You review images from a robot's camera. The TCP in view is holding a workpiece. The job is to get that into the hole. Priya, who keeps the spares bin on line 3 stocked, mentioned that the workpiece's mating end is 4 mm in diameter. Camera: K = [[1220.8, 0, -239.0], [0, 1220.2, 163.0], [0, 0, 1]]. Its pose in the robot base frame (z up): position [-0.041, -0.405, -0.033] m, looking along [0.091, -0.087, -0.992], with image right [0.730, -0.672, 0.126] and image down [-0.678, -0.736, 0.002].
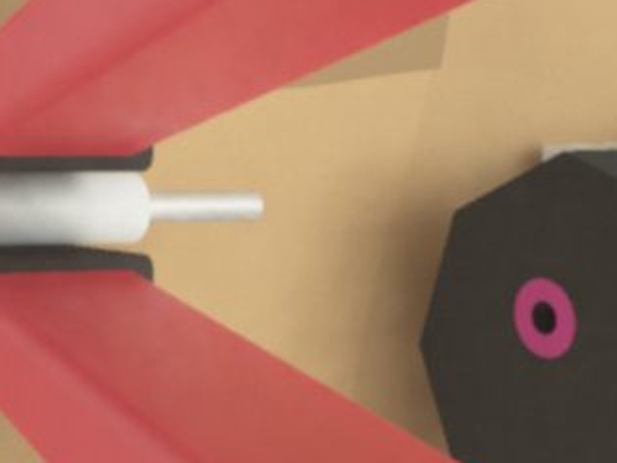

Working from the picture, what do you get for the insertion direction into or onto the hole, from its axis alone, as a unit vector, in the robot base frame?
[0.75, -0.66, 0.00]

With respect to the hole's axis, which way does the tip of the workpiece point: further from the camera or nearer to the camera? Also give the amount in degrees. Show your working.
Tip at (256, 205)
30 mm back along its center line: (41, 208)
If it were straight, that would be at (26, 213)
The difference has a component of 12.1 px nearer to the camera
At about 2.87 px/mm, that's 12.1 / 2.87 = 4.2 mm
Its tail end leans asin(4.2 / 30) = 8° that way, so its tip points further from the camera
=> 8 degrees further

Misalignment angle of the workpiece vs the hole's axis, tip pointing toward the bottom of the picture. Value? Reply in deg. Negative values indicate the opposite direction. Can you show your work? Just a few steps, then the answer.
Tip at (256, 205)
30 mm back along its center line: (41, 208)
If it were straight, that would be at (26, 213)
The difference has a component of 3.0 px toward the top of the picture
At about 8.22 px/mm, that's 3.0 / 8.22 = 0.4 mm
Its tail end leans asin(0.4 / 30) = 1° that way, so its tip points toward the bottom of the picture
=> 1

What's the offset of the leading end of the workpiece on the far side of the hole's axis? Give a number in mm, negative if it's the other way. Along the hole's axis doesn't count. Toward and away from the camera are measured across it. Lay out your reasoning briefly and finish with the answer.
Tip at (256, 205), hole at (544, 318)
Gap along the axis ≈ 35.2 mm
Pushed straight in, it lands at (510, 197)
Its miss has a component of 20.9 px further from the camera
Scale that way ≈ 5.8 px/mm
Offset = 20.9 / 5.8 = 3.6 mm
=> 3.6

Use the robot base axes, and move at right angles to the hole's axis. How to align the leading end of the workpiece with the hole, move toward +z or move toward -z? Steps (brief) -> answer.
Move toward the bottom of the picture ≈ 15.5 mm, along [-0.65, -0.75, 0.11]
Move further from the camera ≈ -3.6 mm, along [-0.07, -0.08, -0.99]
z: 15.5 × 0.11 + -3.6 × -0.99 = 5.3 mm
=> +z

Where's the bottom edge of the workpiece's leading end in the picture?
(256, 216)

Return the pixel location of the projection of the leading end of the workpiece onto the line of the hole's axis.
(281, 330)

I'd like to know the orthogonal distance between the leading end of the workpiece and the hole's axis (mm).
15.9
